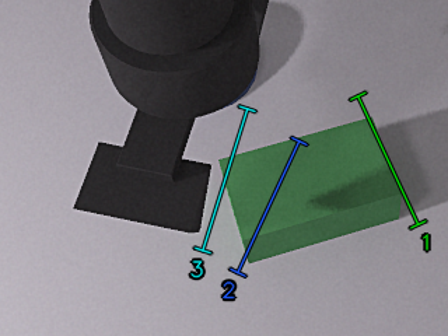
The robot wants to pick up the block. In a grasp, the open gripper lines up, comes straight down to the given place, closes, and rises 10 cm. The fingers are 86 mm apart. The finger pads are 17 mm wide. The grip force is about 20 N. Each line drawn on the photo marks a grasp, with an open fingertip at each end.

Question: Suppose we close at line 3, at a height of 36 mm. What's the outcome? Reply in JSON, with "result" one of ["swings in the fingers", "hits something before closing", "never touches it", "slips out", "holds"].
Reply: {"result": "never touches it"}
